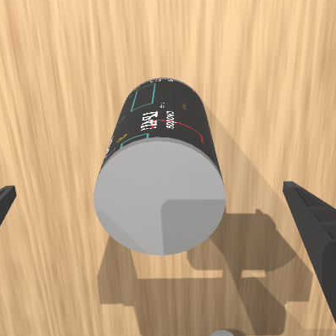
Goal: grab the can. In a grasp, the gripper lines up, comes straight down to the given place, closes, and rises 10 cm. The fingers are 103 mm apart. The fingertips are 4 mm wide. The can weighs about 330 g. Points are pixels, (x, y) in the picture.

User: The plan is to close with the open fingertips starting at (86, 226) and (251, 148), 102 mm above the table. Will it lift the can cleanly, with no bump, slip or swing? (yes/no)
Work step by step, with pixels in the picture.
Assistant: Way in: clear.
The fingers overlap it by 20 mm from their tips.
Width at the pads: 65 mm
Once gripped, the pads press on it head-on.
Weight: about 330 g
Center of mass: (162, 151), 5 mm horizontally from the middle of where it's gripped
The pads can hold that.
Answer: yes
